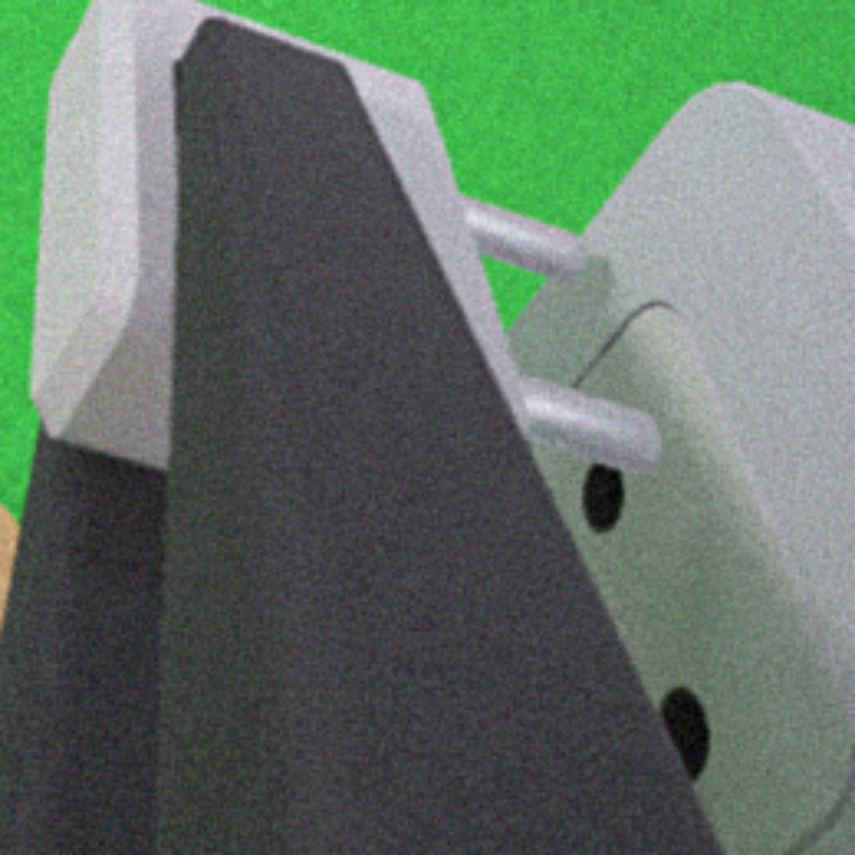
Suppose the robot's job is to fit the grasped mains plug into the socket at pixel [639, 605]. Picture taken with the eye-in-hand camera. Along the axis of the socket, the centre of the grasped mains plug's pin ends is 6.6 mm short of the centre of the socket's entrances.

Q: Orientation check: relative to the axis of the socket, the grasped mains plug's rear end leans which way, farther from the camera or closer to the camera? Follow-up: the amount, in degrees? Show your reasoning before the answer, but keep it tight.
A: Tip at [605, 344]
30 mm back along its center line: [288, 240]
If it were straight, that would be at [286, 237]
The difference has a component of 2.3 px closer to the camera
At about 4.88 px/mm, that's 2.3 / 4.88 = 0.5 mm
Its rear end leans asin(0.5 / 30) = 1° that way, so its tip points farther from the camera
=> closer, 1 degree
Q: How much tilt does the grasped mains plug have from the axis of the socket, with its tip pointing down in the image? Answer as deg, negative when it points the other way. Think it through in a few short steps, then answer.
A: Tip at [605, 344]
30 mm back along its center line: [288, 240]
If it were straight, that would be at [286, 237]
The difference has a component of 2.4 px down in the image
At about 13.22 px/mm, that's 2.4 / 13.22 = 0.2 mm
Its rear end leans asin(0.2 / 30) = 0° that way
=> 0
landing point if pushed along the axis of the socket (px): [671, 366]
